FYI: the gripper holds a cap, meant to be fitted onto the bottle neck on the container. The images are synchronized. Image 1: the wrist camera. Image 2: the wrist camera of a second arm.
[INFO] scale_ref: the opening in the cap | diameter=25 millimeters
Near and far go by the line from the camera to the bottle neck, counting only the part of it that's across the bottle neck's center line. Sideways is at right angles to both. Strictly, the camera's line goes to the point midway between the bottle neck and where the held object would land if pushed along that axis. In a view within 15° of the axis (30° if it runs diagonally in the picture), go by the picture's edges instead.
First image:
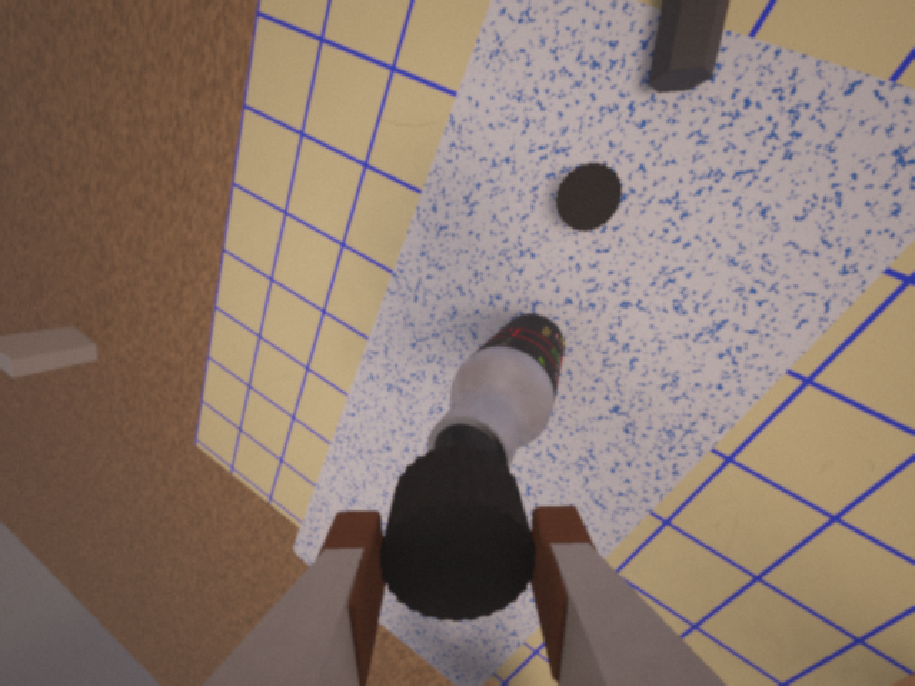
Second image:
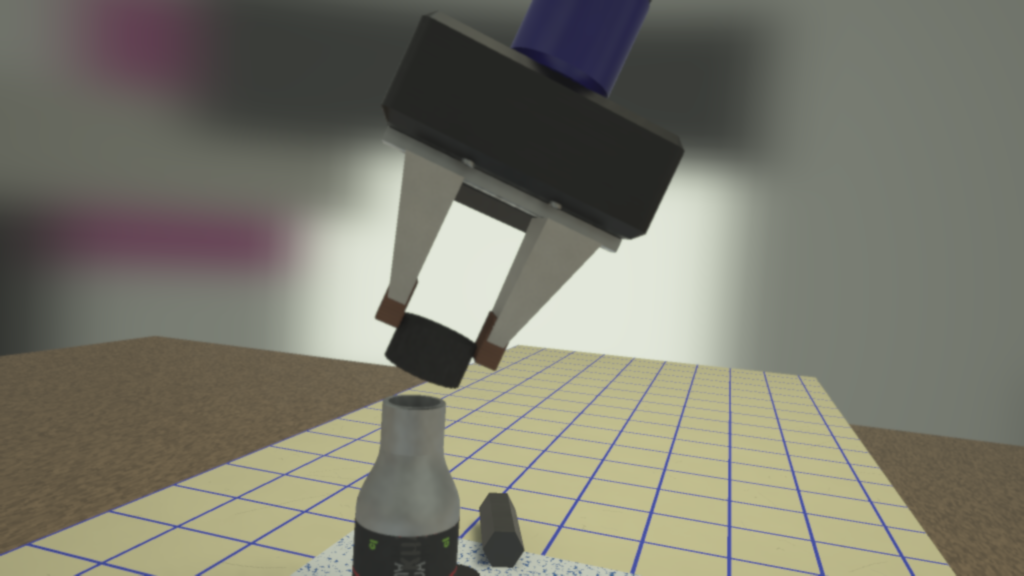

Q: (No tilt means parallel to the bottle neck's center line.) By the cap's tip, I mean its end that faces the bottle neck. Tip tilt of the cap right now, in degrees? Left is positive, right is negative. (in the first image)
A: +20.0°
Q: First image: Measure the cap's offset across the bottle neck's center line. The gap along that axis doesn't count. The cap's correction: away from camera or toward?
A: Toward the camera.
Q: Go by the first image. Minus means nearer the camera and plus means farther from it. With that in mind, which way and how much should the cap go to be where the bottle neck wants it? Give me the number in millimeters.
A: -2 mm
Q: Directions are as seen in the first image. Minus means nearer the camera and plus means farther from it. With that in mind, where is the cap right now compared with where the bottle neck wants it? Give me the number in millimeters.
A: +2 mm
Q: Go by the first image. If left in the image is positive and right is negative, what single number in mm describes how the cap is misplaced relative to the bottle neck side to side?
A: -3 mm
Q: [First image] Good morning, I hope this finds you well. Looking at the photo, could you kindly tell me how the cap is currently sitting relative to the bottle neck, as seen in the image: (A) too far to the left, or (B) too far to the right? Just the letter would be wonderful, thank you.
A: B
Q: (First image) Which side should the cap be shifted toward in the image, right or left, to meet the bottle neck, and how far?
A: Left, 3 mm
